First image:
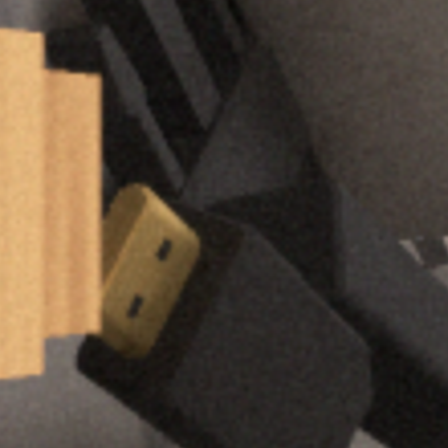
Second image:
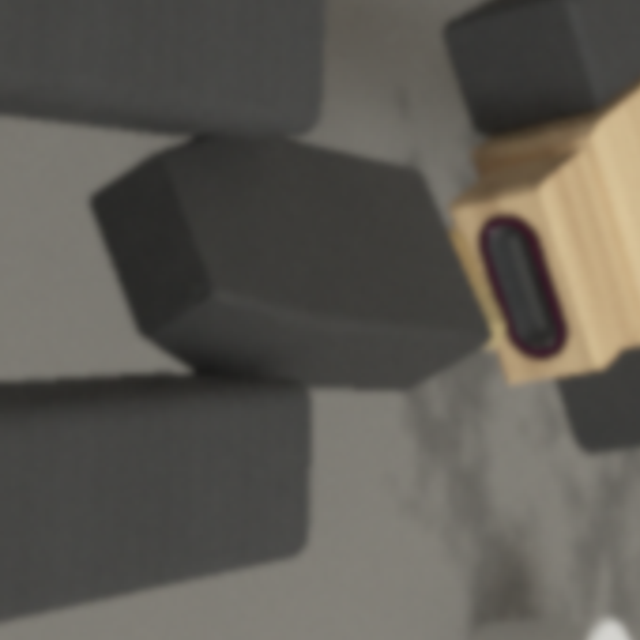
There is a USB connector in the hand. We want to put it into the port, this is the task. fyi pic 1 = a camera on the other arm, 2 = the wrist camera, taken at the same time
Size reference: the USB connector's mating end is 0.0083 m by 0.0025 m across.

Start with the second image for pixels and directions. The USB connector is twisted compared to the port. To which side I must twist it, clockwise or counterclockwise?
Clockwise
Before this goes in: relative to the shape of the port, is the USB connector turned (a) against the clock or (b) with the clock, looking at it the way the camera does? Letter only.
a
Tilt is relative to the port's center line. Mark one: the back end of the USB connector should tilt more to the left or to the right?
right
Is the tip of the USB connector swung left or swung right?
It's swung right.
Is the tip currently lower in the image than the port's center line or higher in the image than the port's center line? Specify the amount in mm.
2 mm higher
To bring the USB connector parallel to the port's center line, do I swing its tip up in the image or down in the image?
up
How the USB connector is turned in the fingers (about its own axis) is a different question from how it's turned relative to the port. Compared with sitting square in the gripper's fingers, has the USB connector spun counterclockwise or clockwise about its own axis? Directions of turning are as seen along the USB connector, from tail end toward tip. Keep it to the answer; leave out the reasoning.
counterclockwise
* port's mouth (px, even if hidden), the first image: [42, 203]
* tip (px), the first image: [106, 248]
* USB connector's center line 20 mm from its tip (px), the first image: [248, 372]
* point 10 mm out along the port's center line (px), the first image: [133, 203]
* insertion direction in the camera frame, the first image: [-0.46, 0.00, -0.89]
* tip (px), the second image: [470, 288]
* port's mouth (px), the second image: [523, 287]
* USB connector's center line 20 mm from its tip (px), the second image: [292, 264]
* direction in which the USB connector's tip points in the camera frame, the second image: [0.47, 0.08, 0.88]
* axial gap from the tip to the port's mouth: 7 mm
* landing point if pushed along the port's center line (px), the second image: [511, 252]
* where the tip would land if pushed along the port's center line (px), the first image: [42, 251]
